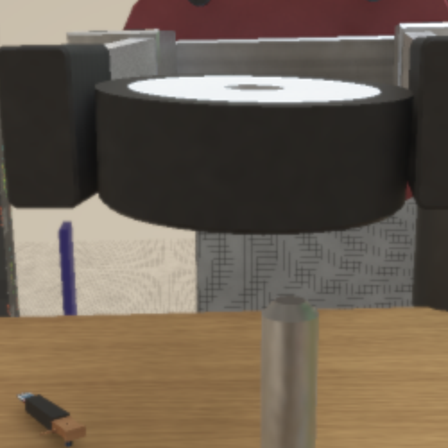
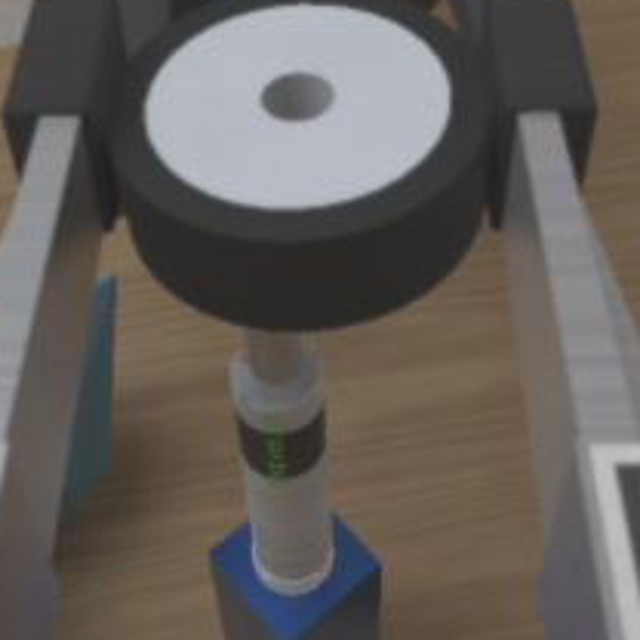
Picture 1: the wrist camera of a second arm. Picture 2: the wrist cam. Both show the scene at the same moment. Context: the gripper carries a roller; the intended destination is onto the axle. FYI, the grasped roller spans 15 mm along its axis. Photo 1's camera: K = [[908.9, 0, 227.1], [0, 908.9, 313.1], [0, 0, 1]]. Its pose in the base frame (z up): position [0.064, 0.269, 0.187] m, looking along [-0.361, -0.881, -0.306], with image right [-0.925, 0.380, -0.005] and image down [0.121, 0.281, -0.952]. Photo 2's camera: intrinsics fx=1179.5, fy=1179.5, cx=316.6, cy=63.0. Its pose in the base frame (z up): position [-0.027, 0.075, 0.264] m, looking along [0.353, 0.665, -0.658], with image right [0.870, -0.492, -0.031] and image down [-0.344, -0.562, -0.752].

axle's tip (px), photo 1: [290, 300]
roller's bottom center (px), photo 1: [251, 198]
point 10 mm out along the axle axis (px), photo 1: [291, 226]
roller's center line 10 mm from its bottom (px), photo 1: [253, 123]
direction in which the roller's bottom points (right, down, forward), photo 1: [-0.02, 0.94, 0.33]
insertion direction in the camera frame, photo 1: [0.00, 0.95, 0.31]
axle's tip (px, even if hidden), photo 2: [263, 228]
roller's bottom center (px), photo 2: [306, 192]
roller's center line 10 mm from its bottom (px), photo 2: [300, 128]
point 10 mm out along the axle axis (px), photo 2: [258, 173]
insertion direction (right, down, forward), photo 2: [0.03, 0.75, 0.66]
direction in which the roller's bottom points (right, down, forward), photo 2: [0.06, 0.77, 0.64]
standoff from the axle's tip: 12.5 mm
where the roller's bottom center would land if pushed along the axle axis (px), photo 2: [309, 262]
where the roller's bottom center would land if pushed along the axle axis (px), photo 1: [250, 287]

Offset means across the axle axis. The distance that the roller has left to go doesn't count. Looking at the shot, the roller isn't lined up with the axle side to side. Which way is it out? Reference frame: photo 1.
Left

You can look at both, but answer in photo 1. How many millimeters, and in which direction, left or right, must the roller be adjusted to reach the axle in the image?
5.4 mm, right

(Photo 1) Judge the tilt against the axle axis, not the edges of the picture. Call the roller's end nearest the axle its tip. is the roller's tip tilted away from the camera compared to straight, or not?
yes

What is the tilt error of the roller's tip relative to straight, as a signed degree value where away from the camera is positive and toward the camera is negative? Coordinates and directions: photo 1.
+1.6°

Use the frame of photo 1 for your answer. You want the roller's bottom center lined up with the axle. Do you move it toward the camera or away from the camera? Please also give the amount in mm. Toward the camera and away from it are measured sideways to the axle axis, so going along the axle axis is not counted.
6.0 mm toward

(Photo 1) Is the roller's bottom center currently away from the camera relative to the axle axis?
yes

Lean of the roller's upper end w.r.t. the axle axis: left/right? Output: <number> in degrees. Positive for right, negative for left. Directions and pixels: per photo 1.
1.4

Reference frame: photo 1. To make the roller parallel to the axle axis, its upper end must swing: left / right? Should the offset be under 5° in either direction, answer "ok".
ok

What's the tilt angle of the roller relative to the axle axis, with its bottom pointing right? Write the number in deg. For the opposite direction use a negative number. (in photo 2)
1.4

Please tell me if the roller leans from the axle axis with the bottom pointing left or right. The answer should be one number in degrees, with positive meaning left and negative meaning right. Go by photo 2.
-1.4

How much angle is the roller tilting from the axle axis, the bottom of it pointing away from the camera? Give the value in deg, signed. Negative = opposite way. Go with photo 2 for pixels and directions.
-1.6

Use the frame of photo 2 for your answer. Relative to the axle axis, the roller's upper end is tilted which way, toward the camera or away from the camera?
away
